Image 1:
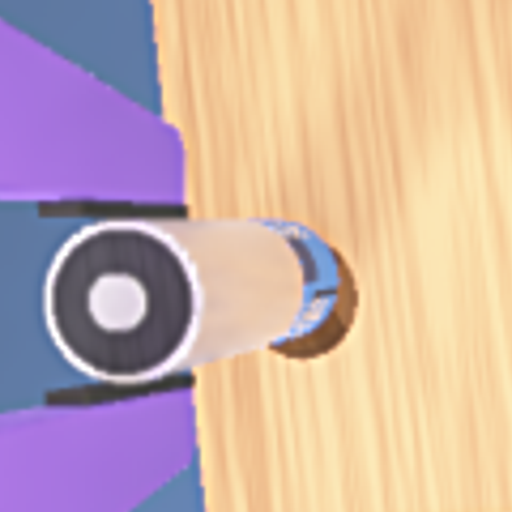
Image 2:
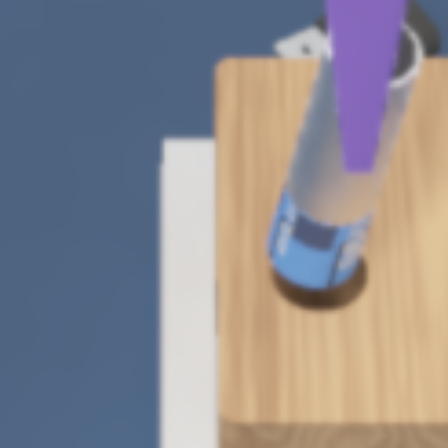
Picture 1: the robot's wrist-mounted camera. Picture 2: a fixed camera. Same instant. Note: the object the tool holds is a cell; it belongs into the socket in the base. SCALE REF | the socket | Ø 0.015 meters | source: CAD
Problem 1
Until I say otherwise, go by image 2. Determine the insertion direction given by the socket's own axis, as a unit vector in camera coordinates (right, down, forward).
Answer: [0.00, 0.72, 0.70]
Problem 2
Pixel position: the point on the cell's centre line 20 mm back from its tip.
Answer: (336, 172)
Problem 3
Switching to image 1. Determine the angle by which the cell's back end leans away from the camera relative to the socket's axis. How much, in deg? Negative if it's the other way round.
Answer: -9.2
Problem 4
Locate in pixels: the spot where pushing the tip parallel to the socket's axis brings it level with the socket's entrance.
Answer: (289, 279)
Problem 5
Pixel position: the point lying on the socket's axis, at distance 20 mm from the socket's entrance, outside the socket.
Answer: (224, 304)
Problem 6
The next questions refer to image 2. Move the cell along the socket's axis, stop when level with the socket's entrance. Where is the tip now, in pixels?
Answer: (311, 261)
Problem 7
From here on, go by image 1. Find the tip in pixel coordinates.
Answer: (281, 279)
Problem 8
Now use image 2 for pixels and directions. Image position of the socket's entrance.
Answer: (320, 273)
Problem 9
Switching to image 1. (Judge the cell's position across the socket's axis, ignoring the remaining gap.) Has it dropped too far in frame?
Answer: No
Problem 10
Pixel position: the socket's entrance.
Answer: (300, 298)
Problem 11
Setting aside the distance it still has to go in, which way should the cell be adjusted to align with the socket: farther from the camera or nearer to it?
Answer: Nearer
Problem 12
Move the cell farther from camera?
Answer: No
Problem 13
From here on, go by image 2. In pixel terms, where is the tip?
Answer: (312, 251)
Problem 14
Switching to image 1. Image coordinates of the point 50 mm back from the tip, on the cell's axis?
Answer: (121, 301)
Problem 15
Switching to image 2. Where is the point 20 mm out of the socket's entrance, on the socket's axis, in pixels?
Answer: (323, 190)
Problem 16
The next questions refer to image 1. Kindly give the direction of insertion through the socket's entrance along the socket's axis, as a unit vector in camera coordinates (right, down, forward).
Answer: [0.29, -0.02, 0.96]
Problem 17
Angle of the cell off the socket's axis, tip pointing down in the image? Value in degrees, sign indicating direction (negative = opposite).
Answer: -1.6
